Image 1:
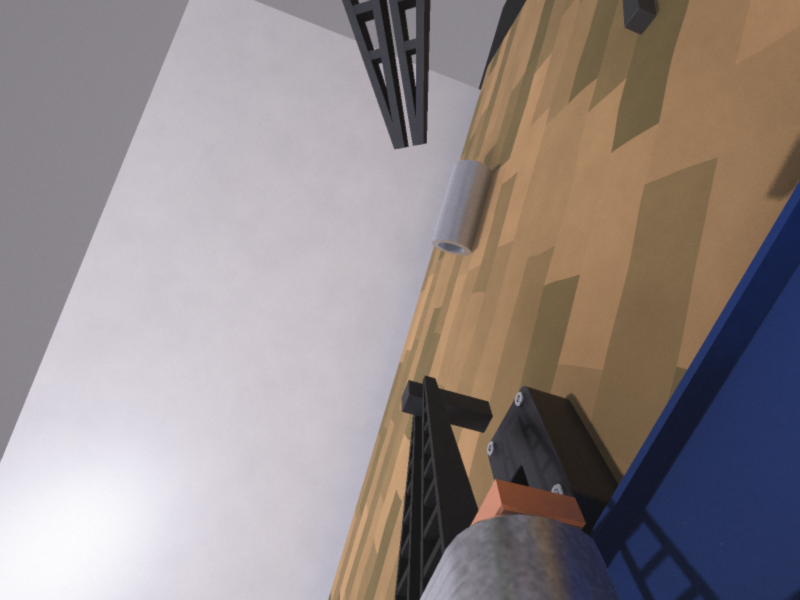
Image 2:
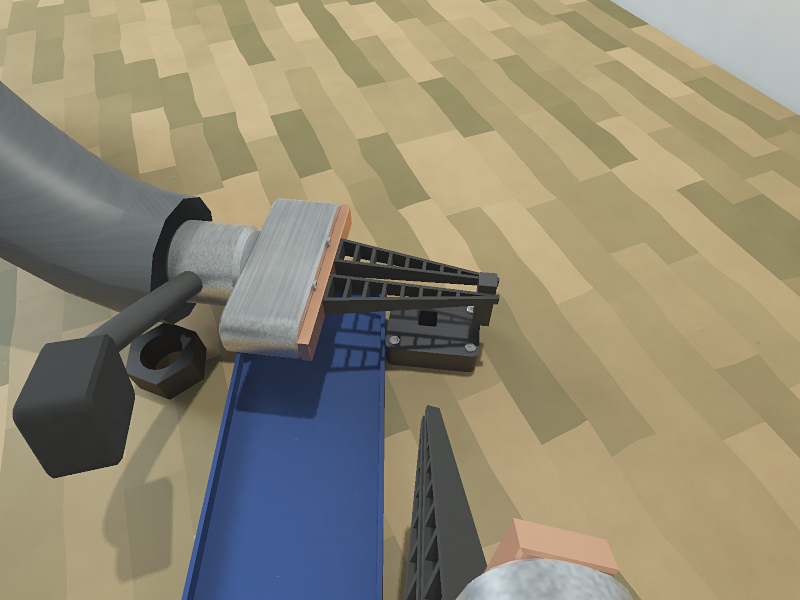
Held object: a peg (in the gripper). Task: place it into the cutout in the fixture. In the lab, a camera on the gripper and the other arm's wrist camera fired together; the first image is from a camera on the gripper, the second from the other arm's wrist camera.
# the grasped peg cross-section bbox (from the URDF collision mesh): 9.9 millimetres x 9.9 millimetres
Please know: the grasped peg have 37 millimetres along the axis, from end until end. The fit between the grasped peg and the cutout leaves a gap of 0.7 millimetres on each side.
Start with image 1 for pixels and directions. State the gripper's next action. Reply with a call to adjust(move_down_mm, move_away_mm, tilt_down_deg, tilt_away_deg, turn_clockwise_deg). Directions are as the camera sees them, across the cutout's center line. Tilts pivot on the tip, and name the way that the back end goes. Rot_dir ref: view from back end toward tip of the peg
adjust(22.3, -23.2, -1, 0, 0)
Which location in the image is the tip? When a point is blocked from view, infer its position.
(486, 417)
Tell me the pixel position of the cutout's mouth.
(518, 486)
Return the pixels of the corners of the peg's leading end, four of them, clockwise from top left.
(488, 400), (493, 416), (484, 433), (480, 417)
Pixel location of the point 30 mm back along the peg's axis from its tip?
(421, 399)
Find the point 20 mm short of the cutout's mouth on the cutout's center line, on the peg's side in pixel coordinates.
(468, 473)
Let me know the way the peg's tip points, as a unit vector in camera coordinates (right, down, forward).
[0.95, 0.28, 0.12]
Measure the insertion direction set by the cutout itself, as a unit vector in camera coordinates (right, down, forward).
[0.94, 0.30, 0.12]
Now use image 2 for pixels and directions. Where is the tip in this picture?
(480, 319)
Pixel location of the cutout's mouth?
(427, 318)
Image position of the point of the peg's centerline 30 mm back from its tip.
(486, 287)
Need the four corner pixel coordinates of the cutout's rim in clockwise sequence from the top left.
(419, 310), (437, 311), (436, 326), (418, 324)
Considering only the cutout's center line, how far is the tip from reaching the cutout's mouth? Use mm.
7 mm
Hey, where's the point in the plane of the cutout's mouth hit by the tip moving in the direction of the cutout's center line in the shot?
(479, 326)
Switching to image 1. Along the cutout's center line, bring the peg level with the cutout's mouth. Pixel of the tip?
(502, 421)
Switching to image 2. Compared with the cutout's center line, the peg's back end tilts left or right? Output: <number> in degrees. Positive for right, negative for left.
-0.7
